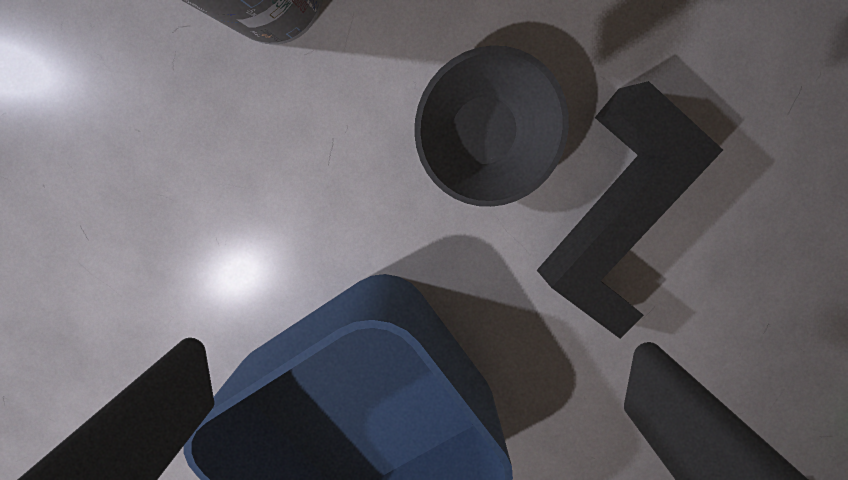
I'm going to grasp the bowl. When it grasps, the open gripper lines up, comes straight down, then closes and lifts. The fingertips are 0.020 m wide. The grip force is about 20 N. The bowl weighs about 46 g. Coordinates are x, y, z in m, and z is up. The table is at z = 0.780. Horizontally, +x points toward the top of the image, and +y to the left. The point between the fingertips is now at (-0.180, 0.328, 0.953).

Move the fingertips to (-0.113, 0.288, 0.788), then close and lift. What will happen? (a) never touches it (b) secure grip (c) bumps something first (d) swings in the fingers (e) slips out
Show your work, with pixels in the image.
Open fingertips: (407, 113) and (564, 115)
Their height above the table: 0.008 m
Way in: clear.
The fingers overlap it by 0.022 m from their tips.
Width at the pads: 0.085 m
Once gripped, the pads press on it about 35° from head-on.
Weight: about 46 g
Center of mass: (486, 131), 0.010 m horizontally from the middle of where it's gripped
The pads can hold that.
Answer: b

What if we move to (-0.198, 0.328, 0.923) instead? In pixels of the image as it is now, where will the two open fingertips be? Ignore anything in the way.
(272, 364) and (568, 367)

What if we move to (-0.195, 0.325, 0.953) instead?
(232, 426) and (626, 429)

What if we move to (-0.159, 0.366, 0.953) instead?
(21, 289) and (466, 293)
